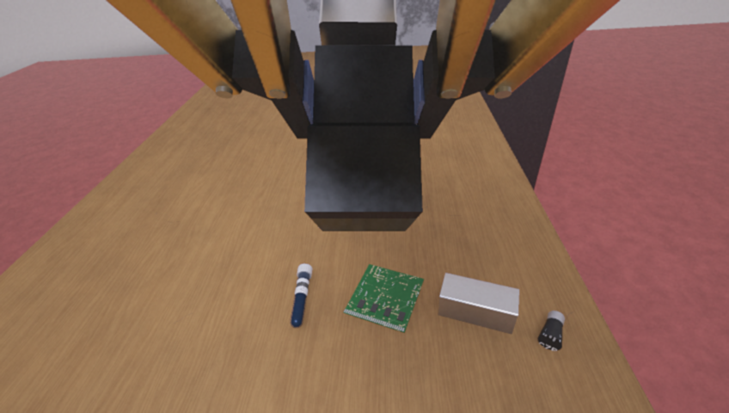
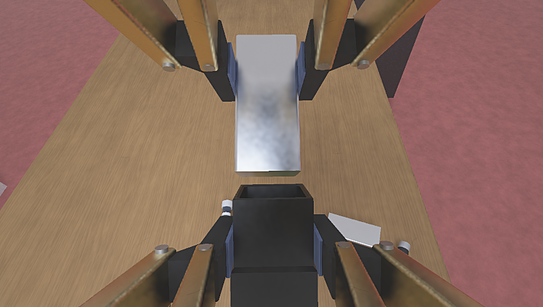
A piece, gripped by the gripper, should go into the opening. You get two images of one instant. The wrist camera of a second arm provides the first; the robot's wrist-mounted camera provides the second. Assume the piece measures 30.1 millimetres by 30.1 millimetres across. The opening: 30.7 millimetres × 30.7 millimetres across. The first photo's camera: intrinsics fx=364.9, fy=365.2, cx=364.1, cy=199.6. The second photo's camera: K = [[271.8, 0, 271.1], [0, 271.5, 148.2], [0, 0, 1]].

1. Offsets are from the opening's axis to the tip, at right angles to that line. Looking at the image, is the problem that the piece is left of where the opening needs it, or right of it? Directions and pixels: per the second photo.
It's left of it.
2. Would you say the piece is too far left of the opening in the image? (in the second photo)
Yes
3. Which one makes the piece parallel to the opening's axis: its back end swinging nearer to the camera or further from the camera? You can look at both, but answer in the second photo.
Nearer
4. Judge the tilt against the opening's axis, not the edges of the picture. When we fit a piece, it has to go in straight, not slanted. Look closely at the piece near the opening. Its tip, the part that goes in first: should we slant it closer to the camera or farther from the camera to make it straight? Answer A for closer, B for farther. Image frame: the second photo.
B
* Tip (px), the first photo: [358, 53]
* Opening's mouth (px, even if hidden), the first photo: [363, 71]
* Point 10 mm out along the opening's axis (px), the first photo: [363, 49]
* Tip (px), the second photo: [267, 174]
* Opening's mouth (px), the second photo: [272, 190]
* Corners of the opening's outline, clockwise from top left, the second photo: [244, 185], [299, 184], [307, 196], [238, 197]
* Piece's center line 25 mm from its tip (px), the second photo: [267, 125]
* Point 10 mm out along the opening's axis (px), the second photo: [272, 170]
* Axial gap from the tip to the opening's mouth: 8.2 mm
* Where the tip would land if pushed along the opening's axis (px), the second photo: [268, 190]
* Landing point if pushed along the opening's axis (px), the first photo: [358, 71]
